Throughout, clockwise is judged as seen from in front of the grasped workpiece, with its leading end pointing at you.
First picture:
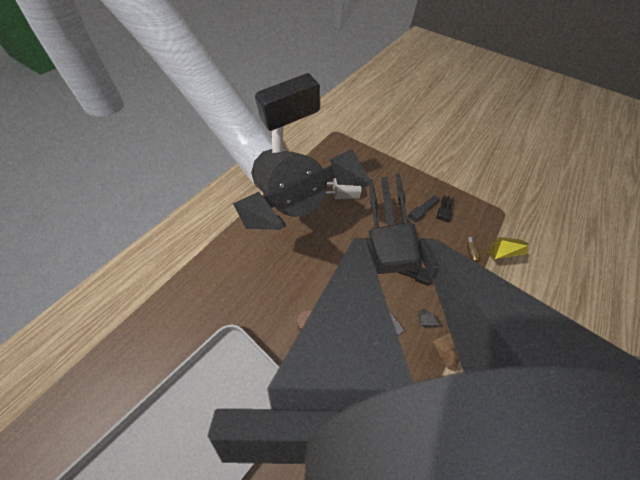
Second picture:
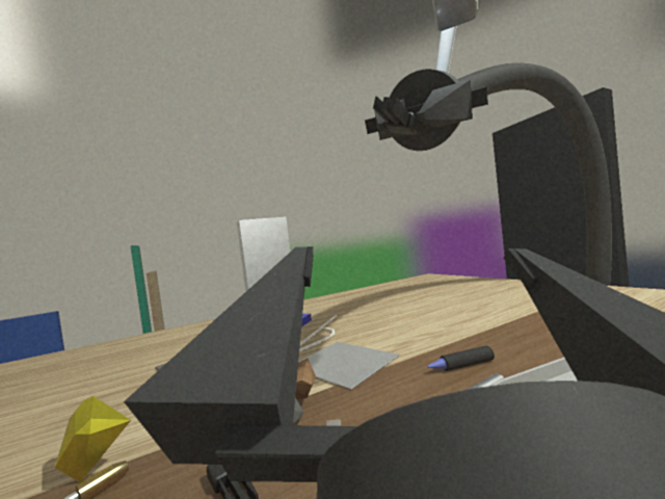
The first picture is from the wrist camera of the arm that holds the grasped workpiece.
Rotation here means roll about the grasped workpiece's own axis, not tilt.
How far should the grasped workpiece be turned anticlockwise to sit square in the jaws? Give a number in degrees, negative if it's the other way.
18
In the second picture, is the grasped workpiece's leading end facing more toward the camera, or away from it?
Toward
